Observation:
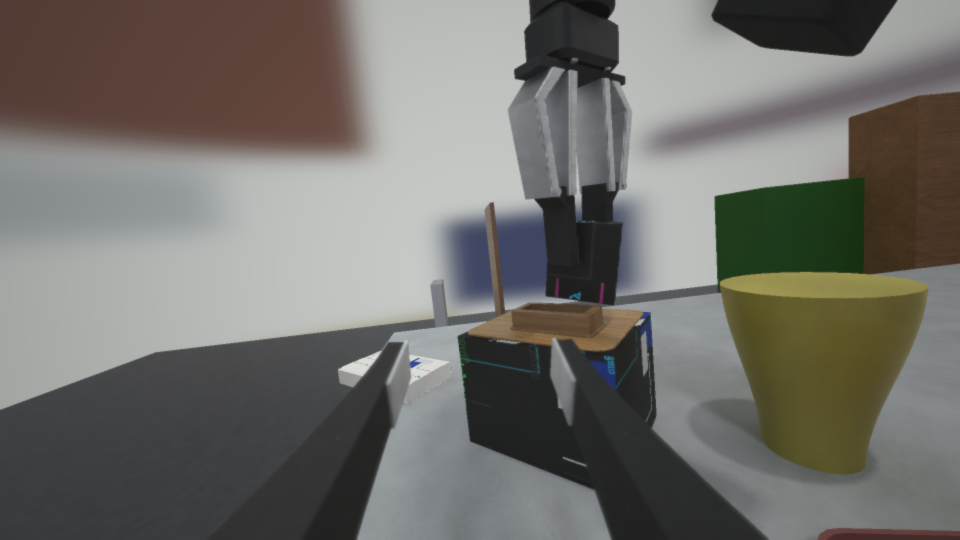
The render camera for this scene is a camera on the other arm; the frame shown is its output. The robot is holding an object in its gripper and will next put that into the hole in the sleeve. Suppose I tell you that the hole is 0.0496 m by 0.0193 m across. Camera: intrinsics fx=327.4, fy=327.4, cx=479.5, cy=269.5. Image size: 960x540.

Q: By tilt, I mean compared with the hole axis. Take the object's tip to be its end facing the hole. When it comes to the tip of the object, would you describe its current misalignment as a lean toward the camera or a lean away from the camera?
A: Away
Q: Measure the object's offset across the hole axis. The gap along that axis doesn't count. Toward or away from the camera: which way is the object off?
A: Away from the camera
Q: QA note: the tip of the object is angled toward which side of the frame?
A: Left
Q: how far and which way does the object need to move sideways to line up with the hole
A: 18.6 mm left
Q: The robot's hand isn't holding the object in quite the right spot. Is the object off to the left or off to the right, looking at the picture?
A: It's off to the right.
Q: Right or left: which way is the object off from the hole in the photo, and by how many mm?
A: Right, 18.6 mm
